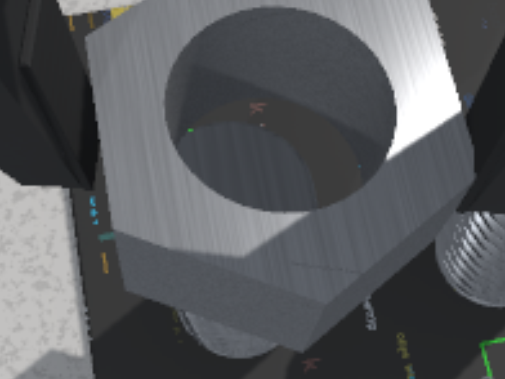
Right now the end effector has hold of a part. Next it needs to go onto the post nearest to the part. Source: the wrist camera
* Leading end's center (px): [266, 183]
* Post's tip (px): [229, 198]
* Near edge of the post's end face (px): [233, 278]
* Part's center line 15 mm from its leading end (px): [277, 128]
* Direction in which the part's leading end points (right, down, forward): [-0.10, 0.37, 0.92]
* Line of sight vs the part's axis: 25°
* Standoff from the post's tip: 5 mm
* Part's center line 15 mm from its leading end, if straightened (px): [266, 134]
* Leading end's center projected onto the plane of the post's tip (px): [266, 198]
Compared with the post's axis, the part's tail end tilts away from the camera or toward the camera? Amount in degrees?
3° away
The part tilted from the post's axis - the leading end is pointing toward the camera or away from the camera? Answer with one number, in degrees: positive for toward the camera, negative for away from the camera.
3
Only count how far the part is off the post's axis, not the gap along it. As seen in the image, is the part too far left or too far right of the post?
Too far right
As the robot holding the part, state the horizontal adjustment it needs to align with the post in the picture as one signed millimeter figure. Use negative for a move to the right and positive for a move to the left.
+5 mm
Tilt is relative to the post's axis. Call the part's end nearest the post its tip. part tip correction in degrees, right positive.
5
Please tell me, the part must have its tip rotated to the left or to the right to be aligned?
To the right.
